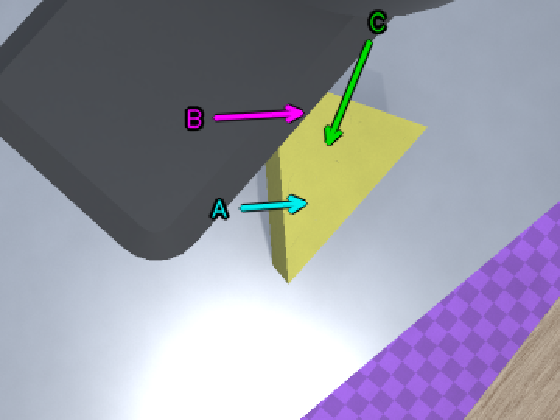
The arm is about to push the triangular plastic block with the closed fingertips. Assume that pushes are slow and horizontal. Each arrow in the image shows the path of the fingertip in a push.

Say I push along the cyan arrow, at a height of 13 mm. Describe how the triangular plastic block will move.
It slides, and turns counterclockwise by about 25° (seen from above).
